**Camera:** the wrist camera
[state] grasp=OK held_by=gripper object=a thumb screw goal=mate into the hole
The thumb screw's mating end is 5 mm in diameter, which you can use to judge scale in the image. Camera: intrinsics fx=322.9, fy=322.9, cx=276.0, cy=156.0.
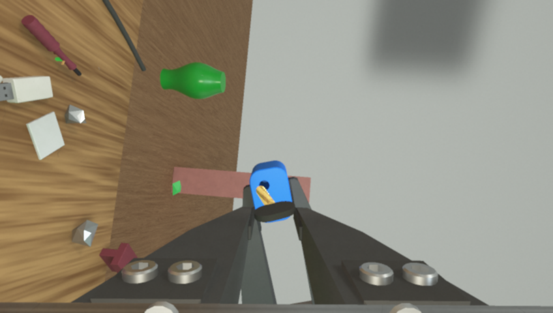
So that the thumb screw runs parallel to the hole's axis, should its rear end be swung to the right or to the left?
Left
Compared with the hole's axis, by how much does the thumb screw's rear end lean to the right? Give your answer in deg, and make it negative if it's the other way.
13
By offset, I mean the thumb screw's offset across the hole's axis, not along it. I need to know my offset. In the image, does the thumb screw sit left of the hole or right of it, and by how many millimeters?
Left of it, 1.9 mm
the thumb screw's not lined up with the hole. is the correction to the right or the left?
to the right
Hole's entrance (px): [264, 185]
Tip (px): [260, 190]
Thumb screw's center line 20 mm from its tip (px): [268, 201]
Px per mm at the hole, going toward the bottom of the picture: 1.7
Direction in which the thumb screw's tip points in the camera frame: [-0.24, -0.18, 0.95]
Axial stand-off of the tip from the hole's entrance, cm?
Unclear when looking along the axis: roughly 0.00 to 1.40 cm. A look from the side would help.
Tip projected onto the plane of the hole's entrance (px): [260, 184]
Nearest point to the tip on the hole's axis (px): [263, 190]
